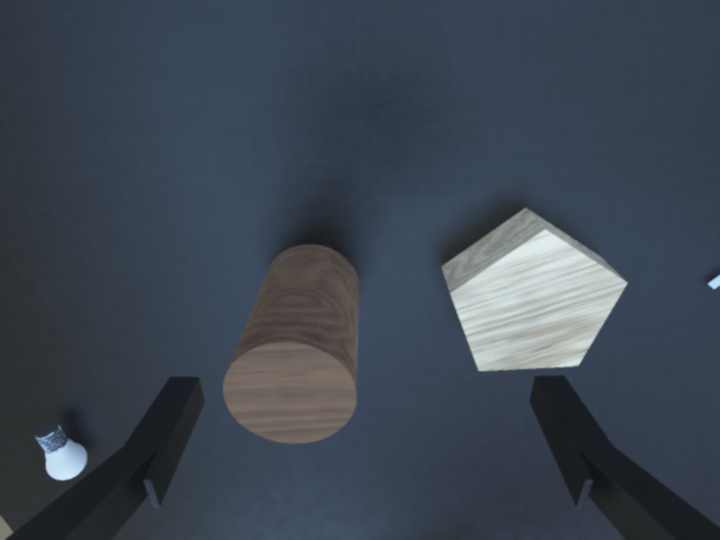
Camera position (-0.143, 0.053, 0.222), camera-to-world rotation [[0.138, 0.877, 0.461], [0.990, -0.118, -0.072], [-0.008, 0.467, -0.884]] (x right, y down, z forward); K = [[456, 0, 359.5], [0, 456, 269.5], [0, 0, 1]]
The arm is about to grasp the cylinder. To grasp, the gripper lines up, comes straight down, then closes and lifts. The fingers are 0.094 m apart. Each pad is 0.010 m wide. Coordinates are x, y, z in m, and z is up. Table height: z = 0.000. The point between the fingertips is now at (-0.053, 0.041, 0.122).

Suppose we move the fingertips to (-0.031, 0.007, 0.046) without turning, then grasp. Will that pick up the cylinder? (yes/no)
yes

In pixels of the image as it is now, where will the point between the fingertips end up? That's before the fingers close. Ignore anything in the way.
(297, 317)

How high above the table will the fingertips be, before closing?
0.046 m

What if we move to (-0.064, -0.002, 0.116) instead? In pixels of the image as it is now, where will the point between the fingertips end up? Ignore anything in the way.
(216, 359)

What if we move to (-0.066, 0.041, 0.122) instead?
(359, 352)

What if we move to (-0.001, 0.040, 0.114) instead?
(380, 484)
